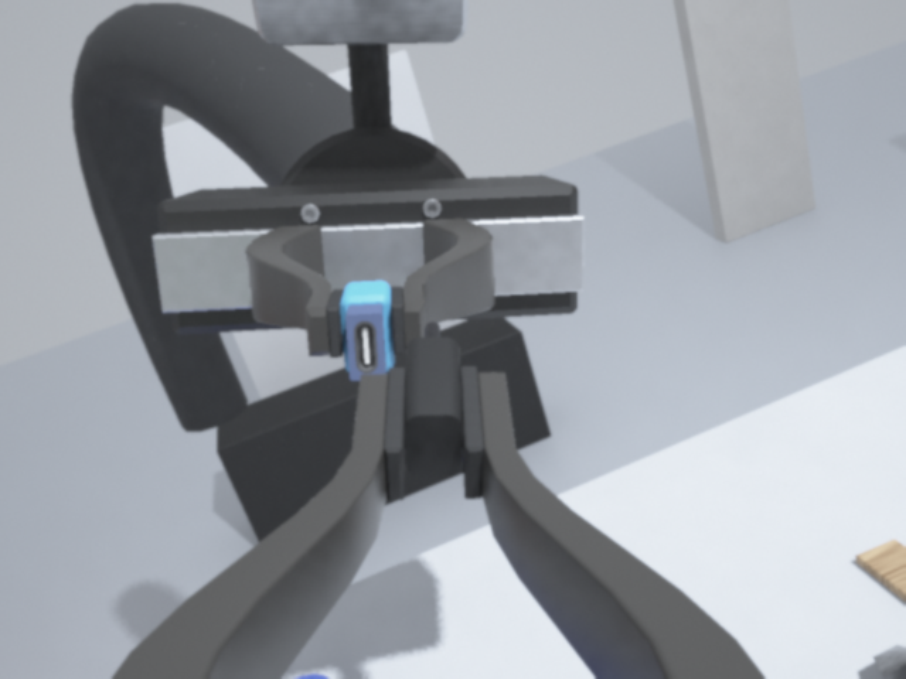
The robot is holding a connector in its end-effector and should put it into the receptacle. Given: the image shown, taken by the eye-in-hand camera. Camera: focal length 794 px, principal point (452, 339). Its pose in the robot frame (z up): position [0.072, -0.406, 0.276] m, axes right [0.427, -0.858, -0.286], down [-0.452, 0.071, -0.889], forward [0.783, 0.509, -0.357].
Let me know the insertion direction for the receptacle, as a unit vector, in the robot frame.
[0.84, 0.54, -0.09]

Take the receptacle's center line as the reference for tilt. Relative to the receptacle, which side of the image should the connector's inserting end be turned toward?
Left

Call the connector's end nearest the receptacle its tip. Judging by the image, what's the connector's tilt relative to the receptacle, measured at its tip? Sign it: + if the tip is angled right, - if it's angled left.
3°

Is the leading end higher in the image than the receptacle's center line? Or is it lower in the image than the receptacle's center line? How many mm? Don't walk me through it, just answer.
higher, 3.8 mm

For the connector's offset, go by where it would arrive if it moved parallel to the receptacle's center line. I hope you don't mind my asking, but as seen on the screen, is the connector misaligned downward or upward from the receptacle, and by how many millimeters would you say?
Upward, 3.8 mm

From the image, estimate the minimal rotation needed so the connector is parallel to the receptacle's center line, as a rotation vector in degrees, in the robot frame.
[-9, 16, 8]

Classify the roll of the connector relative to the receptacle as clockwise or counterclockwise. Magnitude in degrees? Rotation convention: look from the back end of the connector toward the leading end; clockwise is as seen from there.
clockwise, 1°

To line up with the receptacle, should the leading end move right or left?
left

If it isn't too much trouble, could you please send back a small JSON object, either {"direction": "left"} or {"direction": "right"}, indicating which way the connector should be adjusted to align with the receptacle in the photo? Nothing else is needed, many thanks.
{"direction": "left"}

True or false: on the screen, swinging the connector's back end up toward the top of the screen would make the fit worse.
False

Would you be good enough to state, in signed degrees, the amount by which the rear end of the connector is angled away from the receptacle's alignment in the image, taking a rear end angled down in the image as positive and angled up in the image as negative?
+20°

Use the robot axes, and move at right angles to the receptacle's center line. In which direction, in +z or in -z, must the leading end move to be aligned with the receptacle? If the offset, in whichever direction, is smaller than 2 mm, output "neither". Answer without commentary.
neither

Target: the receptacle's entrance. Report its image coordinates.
(366, 347)

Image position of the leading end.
(432, 341)

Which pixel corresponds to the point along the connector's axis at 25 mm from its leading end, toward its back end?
(433, 444)

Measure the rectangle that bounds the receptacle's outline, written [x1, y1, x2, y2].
[356, 323, 375, 370]

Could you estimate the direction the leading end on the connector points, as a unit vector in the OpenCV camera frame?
[-0.03, -0.57, 0.82]

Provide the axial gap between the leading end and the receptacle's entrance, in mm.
11.4 mm

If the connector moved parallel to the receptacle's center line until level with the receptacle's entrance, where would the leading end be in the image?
(429, 325)
